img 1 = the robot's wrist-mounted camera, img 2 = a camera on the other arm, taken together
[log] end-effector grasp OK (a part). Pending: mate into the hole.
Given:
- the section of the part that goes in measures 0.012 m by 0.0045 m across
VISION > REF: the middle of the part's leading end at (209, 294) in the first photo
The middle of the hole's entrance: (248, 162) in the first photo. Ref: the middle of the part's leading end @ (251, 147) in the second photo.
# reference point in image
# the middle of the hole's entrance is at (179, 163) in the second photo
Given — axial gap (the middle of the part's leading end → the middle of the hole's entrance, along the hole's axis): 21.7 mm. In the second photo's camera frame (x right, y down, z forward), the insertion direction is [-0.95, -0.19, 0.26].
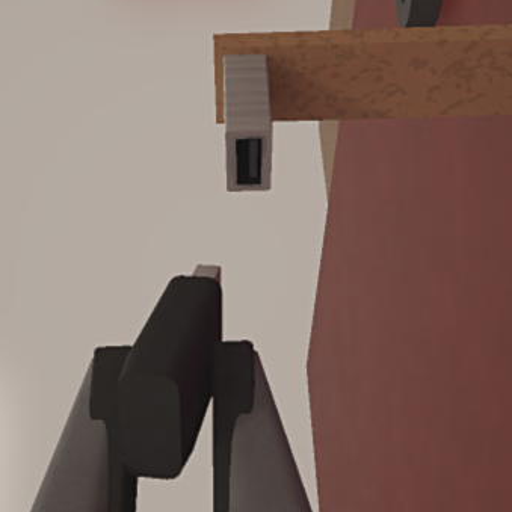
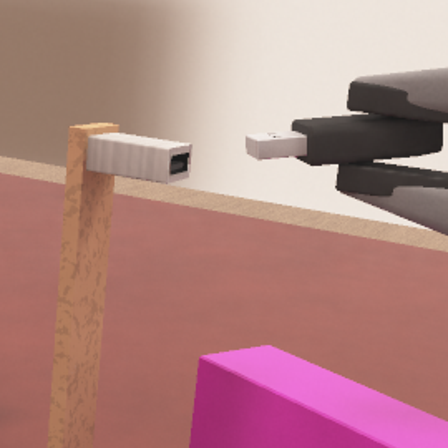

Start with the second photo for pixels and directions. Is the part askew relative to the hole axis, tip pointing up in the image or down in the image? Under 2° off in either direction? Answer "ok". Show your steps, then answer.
Tip at (251, 147)
30 mm back along its center line: (374, 136)
If it were straight, that would be at (378, 166)
The difference has a component of 31.3 px up in the image
At about 4.41 px/mm, that's 31.3 / 4.41 = 7.1 mm
Its back end leans asin(7.1 / 30) = 14° that way, so its tip points down in the image
Answer: Down
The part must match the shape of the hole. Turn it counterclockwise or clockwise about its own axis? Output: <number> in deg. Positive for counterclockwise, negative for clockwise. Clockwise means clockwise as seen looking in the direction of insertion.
-2
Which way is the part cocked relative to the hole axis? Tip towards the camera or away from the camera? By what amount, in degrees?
29° towards
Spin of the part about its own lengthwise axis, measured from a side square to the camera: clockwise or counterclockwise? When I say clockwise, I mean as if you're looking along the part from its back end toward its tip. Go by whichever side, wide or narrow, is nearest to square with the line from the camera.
Counterclockwise
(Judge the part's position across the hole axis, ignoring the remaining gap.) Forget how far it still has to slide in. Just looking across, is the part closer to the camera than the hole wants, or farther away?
closer
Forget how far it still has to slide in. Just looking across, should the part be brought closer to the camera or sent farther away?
farther away
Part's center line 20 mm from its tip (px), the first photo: (186, 345)
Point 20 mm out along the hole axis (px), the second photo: (255, 175)
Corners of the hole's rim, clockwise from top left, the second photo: (171, 155), (189, 152), (187, 171), (169, 175)
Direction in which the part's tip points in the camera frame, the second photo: [-0.98, 0.12, -0.18]
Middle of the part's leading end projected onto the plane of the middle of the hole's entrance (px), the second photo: (164, 134)
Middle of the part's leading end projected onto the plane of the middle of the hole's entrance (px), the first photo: (208, 206)
